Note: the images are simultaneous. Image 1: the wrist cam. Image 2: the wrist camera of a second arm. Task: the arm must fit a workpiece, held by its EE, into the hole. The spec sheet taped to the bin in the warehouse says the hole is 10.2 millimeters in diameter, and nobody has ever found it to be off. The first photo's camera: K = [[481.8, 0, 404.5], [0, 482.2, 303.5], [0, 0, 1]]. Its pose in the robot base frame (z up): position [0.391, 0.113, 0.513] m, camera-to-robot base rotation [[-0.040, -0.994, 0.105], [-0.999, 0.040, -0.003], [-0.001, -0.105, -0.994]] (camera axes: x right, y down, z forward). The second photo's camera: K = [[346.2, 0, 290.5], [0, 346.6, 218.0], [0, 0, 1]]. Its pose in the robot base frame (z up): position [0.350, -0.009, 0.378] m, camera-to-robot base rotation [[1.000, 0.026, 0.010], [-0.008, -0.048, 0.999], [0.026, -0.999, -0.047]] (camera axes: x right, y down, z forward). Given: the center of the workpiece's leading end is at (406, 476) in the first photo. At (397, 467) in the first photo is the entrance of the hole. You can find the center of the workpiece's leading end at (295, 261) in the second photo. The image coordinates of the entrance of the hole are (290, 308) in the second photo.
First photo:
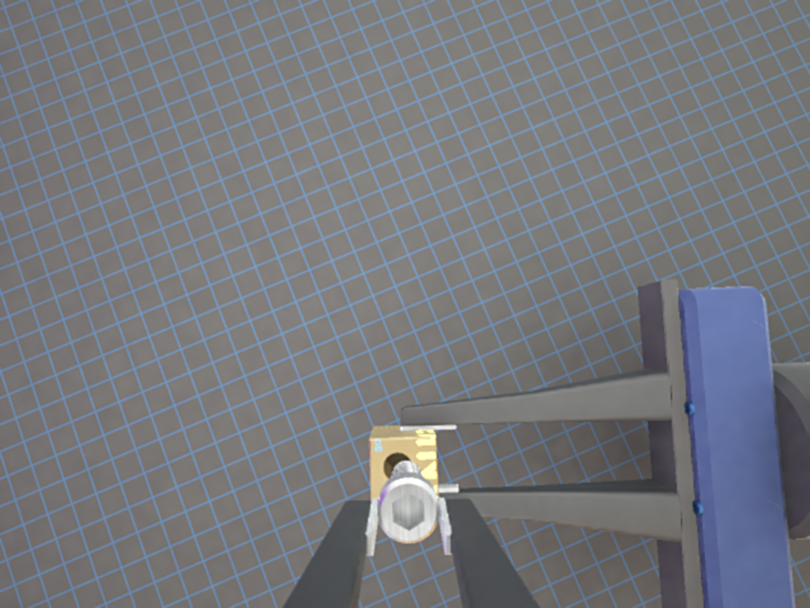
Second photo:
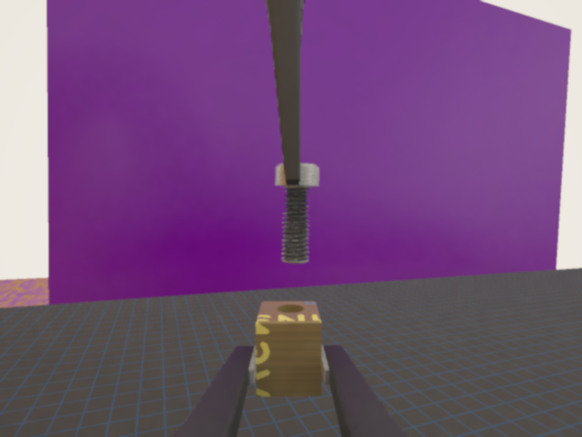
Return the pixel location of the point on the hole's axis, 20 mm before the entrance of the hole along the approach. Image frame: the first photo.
(396, 484)

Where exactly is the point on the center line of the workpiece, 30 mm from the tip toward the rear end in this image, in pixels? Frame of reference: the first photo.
(408, 506)

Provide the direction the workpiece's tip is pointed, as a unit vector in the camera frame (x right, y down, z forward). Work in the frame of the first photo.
[-0.01, 0.10, 0.99]

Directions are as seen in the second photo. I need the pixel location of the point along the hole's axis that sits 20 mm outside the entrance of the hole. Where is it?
(290, 254)

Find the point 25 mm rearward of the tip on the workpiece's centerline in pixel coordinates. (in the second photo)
(296, 190)

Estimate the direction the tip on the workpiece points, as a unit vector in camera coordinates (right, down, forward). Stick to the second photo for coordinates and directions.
[-0.02, 1.00, 0.06]

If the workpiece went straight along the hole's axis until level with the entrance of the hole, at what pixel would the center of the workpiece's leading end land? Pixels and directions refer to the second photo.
(295, 311)

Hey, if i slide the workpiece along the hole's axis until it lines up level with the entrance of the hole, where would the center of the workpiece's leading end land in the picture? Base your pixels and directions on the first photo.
(406, 461)

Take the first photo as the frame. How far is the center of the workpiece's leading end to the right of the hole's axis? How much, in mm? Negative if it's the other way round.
3

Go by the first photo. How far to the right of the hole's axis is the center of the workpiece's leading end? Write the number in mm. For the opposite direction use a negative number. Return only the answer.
3

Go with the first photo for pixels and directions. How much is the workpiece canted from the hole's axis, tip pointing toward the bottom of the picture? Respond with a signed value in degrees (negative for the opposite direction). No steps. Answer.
1.5

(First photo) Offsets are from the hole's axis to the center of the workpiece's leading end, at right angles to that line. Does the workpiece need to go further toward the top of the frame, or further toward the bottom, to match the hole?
Further toward the bottom

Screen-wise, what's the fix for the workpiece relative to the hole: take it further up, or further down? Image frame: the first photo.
Take it further down on the screen.
